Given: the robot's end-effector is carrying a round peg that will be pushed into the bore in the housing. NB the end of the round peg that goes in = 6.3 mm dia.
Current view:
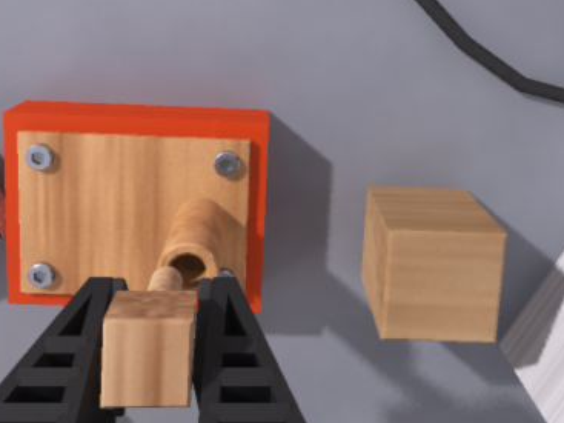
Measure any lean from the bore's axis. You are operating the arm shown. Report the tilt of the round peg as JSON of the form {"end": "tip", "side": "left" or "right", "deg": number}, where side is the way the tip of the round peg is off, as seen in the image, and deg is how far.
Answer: {"end": "tip", "side": "left", "deg": 1.6}

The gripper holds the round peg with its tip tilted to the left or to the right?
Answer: The tip is tilted to the left.

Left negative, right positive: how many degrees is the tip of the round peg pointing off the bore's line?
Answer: -1.6°

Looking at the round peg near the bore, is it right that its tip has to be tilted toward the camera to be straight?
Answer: Yes

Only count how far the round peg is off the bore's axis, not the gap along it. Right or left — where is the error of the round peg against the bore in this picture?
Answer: Left

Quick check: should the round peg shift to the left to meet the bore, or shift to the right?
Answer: It should shift to the right.

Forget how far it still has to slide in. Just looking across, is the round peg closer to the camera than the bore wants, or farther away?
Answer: farther away

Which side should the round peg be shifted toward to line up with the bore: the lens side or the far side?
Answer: the lens side
